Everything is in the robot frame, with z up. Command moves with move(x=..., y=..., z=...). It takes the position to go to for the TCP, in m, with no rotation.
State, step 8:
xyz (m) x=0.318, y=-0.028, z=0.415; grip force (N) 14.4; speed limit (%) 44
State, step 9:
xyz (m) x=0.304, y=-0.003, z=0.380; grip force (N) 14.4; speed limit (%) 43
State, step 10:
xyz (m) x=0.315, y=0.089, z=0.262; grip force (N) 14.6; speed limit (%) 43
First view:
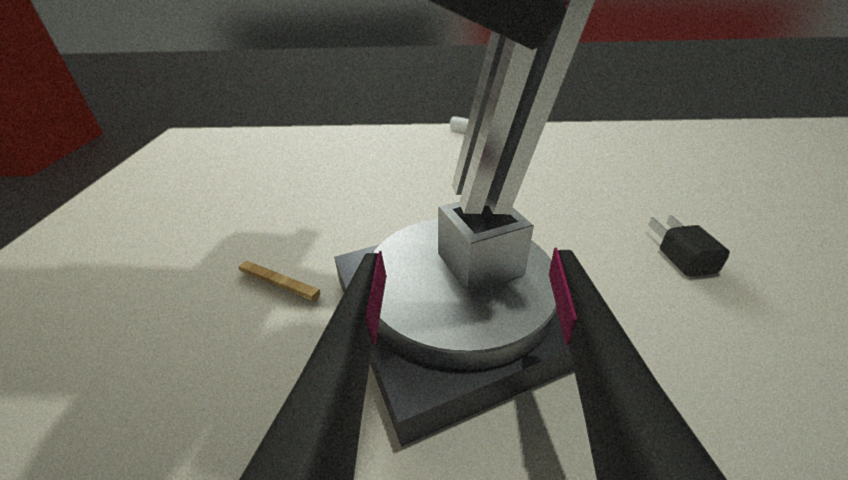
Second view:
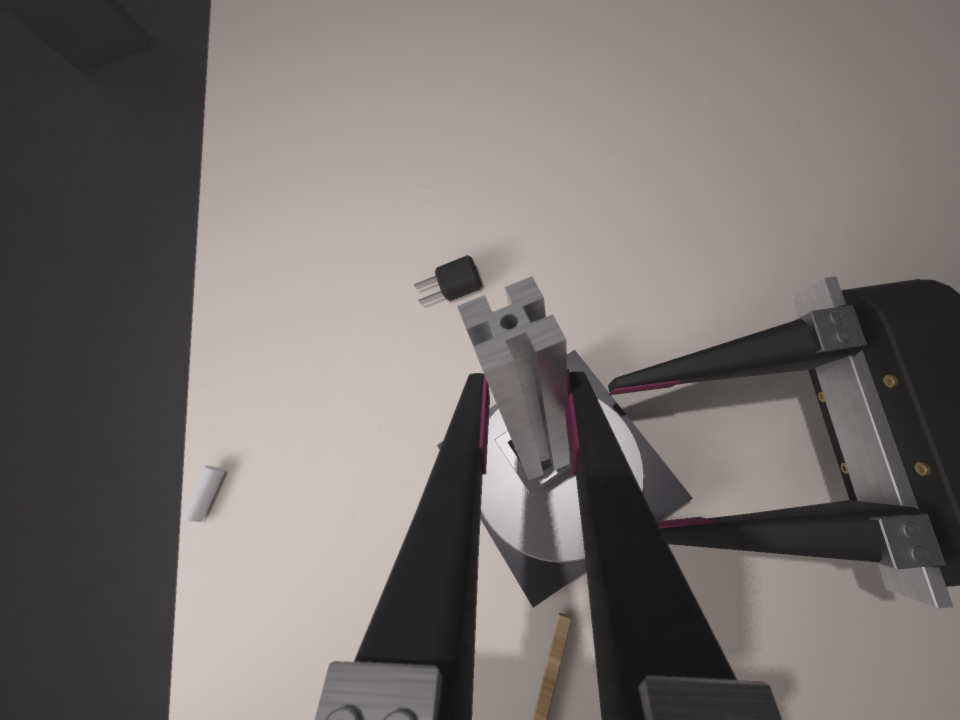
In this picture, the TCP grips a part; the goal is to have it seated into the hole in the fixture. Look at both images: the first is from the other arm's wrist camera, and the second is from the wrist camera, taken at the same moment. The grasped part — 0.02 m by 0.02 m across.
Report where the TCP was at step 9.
x=0.304, y=-0.003, z=0.380

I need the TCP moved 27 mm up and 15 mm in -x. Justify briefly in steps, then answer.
Now at x=0.315, y=0.089, z=0.262
Move by x=-0.015, y=0.000, z=0.027
x: 0.315 - 0.015 = 0.300
y: 0.089 + 0.000 = 0.089
z: 0.262 + 0.027 = 0.289
=> move(x=0.300, y=0.089, z=0.289)
